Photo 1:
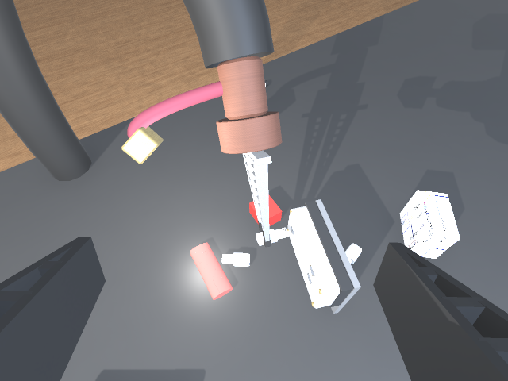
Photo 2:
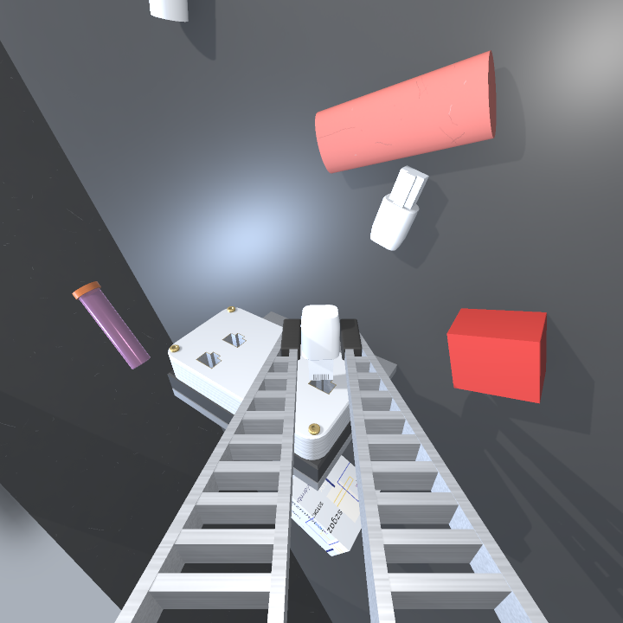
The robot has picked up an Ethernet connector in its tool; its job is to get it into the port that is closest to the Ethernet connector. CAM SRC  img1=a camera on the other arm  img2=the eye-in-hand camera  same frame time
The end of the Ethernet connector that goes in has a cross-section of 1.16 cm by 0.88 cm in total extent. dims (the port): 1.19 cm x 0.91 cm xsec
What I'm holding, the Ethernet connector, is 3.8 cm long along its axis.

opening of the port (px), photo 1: (292, 230)
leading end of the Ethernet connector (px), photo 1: (287, 231)
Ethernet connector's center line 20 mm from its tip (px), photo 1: (271, 236)
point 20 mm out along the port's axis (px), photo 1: (276, 234)
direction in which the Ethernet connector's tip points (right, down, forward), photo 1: [0.96, -0.25, 0.11]
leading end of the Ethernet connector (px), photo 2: (321, 375)
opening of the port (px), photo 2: (322, 384)
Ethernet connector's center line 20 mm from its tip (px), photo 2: (320, 343)
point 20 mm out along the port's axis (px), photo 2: (322, 355)
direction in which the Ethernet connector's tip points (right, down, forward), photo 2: [0.02, 0.84, 0.55]
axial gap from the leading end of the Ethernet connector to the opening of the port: 7.1 mm
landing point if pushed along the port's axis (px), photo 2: (320, 385)
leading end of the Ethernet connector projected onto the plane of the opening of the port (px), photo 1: (292, 230)

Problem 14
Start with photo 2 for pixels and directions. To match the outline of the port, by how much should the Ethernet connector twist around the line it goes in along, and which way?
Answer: Clockwise, 34.0°.

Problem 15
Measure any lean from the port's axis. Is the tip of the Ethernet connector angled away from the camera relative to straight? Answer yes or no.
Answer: no

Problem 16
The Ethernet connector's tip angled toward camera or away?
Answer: toward

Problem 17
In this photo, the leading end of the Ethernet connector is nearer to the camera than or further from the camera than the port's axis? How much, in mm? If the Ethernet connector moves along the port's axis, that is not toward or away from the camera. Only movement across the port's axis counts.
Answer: 0.7 mm nearer
